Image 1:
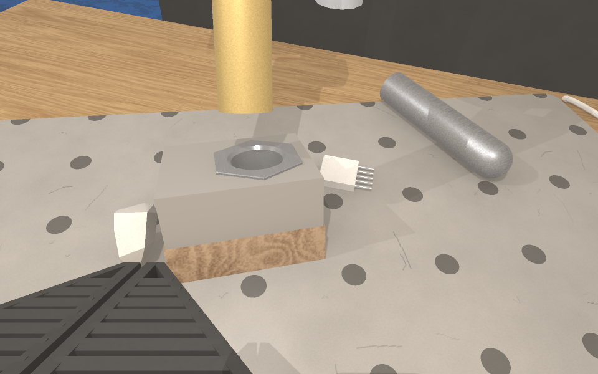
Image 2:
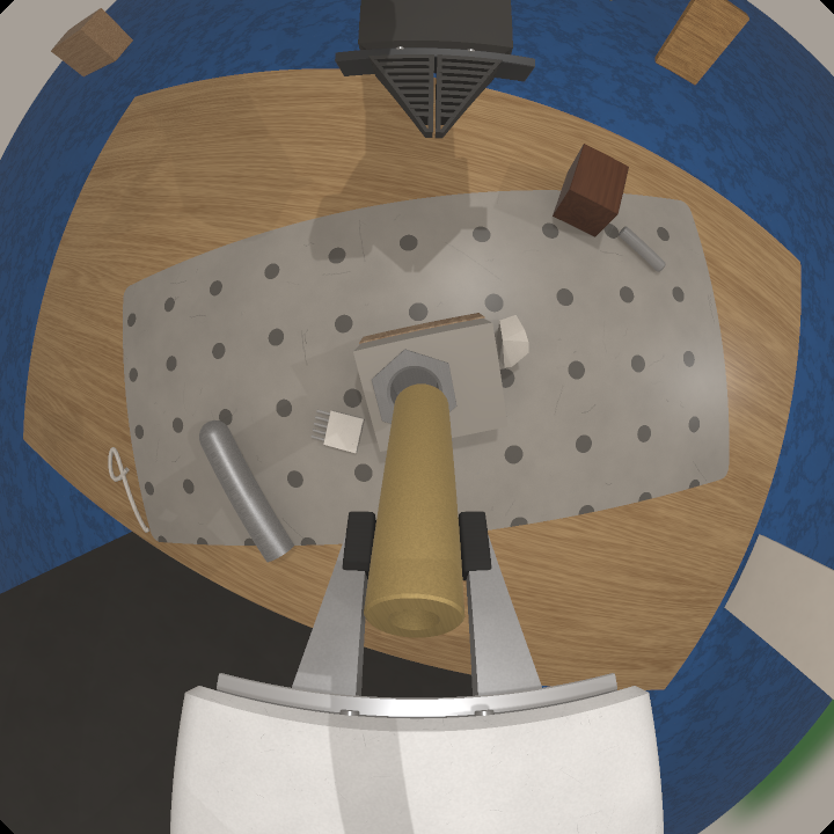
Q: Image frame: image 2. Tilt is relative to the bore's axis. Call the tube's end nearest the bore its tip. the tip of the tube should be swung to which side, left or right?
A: left
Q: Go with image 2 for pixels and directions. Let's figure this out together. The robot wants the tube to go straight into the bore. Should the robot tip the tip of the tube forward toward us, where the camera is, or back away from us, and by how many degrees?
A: Back away from us, 11 degrees.
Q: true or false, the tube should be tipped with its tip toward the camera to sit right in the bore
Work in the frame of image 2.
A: false
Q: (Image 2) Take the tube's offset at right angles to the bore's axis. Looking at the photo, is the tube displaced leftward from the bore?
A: No
